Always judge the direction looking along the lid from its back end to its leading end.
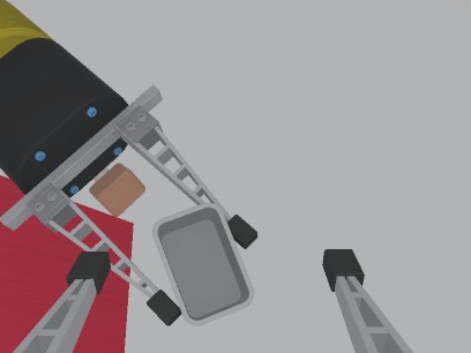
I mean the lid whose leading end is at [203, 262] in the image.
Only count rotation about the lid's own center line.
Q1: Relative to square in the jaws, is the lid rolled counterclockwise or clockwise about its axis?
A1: Counterclockwise
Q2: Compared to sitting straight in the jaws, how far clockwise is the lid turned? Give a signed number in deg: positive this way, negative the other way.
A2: -24
